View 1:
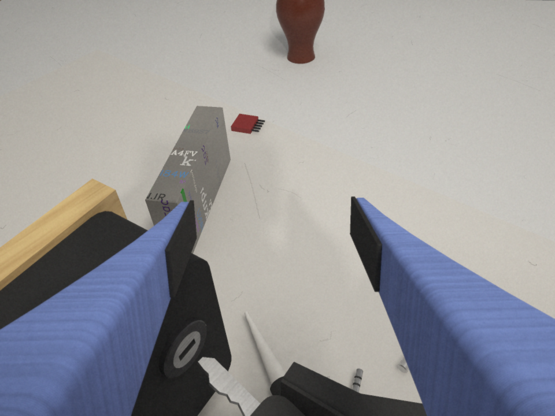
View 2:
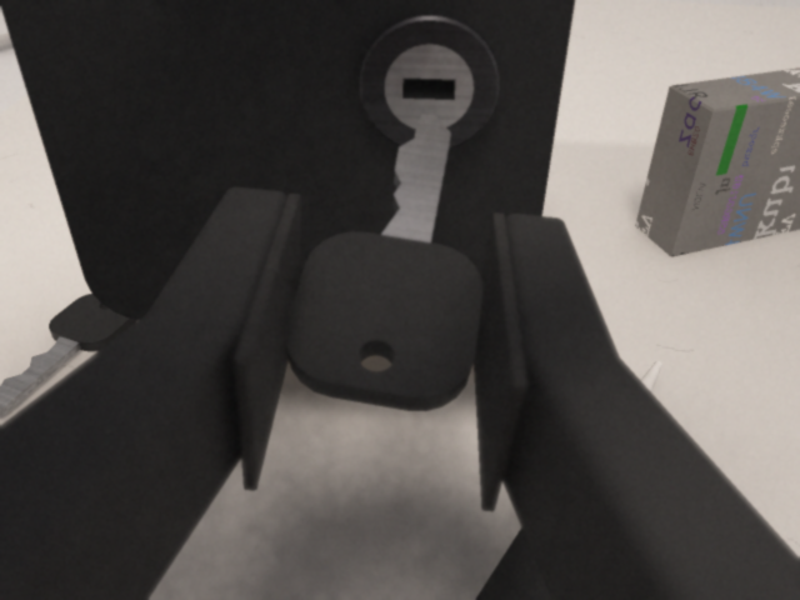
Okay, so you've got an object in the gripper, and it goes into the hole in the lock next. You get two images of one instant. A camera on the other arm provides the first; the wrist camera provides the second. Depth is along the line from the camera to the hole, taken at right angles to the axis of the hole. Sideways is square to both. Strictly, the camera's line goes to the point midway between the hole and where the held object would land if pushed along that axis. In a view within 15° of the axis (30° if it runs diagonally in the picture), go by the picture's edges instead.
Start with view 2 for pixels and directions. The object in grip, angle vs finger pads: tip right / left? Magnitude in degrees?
Right, 6°
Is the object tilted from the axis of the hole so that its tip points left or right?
Right
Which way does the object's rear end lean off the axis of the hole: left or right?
Left
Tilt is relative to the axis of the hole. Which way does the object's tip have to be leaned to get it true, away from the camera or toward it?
Away
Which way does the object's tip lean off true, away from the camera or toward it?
Toward
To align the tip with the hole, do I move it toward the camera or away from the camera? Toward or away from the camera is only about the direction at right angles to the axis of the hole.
Toward
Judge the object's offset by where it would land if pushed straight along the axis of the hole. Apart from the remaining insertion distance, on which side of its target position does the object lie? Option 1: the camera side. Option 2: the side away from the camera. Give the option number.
2
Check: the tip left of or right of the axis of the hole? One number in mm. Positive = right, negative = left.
0.1
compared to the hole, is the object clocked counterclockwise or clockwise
clockwise
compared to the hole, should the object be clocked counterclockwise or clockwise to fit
counterclockwise
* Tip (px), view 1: (199, 360)
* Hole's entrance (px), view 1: (187, 349)
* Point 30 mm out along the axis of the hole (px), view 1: (263, 397)
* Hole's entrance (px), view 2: (429, 89)
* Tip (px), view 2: (428, 121)
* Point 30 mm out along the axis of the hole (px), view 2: (425, 189)
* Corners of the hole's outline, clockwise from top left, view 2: (402, 77), (455, 79), (454, 100), (402, 98)
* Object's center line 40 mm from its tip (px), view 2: (377, 358)
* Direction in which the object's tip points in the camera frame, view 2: [0.17, -0.81, 0.57]
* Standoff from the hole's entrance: 4.7 mm
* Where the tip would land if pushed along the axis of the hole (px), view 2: (429, 108)
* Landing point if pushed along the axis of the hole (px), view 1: (189, 353)
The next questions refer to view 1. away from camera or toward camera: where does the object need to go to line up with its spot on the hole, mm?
toward camera, 2.9 mm
